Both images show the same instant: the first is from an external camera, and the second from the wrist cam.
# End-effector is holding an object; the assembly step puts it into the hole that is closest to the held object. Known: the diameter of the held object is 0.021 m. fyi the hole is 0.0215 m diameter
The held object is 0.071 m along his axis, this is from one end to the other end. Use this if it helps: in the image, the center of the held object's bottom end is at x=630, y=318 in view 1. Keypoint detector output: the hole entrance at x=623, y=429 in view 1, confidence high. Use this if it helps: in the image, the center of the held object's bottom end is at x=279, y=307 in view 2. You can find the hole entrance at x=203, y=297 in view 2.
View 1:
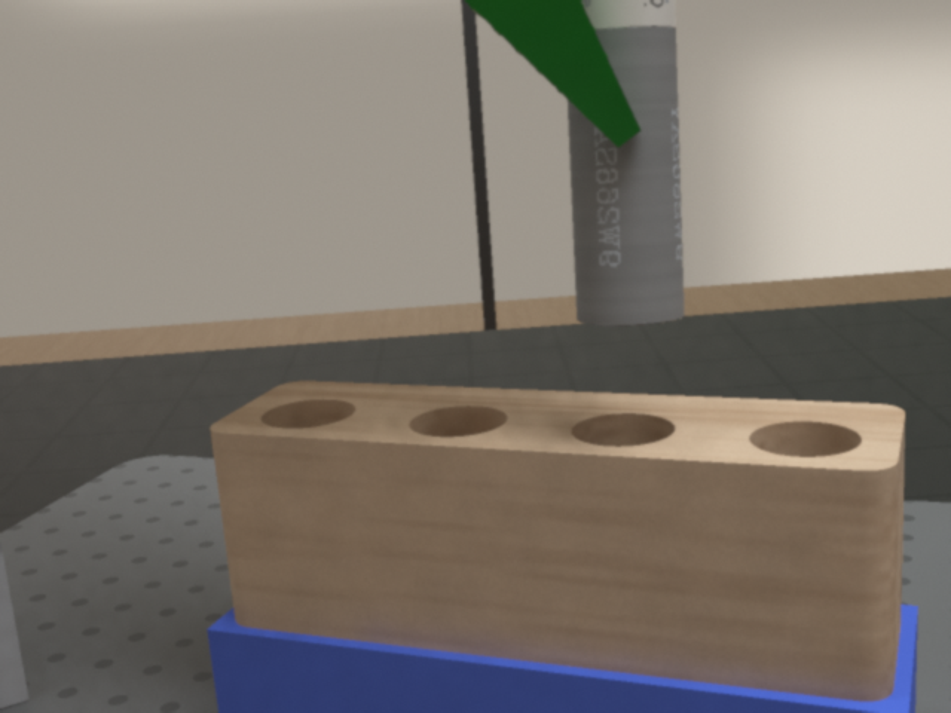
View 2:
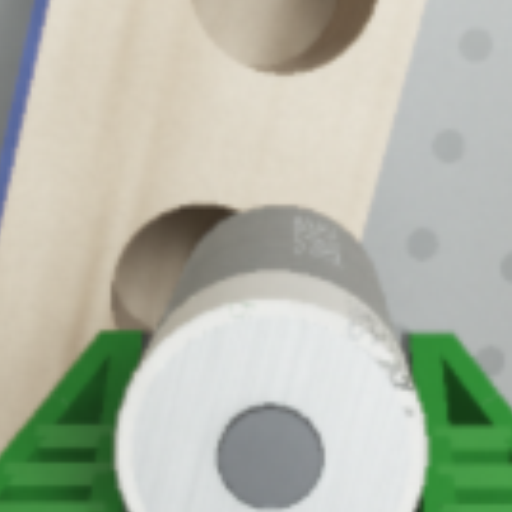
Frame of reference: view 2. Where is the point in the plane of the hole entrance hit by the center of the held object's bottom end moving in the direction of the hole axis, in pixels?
x=259, y=275

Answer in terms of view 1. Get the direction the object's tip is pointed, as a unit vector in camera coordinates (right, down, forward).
[0.06, 0.99, 0.16]

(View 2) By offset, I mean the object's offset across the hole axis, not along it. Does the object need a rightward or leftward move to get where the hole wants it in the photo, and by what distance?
Leftward, 6.4 mm

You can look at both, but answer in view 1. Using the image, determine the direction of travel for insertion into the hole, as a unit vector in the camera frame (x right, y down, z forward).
[0.07, 0.96, 0.26]

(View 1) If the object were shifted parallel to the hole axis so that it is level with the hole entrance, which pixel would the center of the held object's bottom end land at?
x=635, y=439

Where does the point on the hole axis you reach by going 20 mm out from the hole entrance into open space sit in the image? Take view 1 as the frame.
x=619, y=335

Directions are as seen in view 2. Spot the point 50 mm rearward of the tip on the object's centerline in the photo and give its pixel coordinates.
x=274, y=399

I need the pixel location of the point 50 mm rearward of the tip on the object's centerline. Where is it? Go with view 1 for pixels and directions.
x=620, y=57

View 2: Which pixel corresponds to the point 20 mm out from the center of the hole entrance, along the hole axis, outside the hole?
x=214, y=323

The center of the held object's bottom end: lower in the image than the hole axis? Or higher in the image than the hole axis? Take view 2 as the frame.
Higher

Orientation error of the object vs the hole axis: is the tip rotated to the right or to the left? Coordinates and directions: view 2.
Right

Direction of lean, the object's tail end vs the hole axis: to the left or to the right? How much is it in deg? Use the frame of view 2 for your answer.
Left, 5.9°
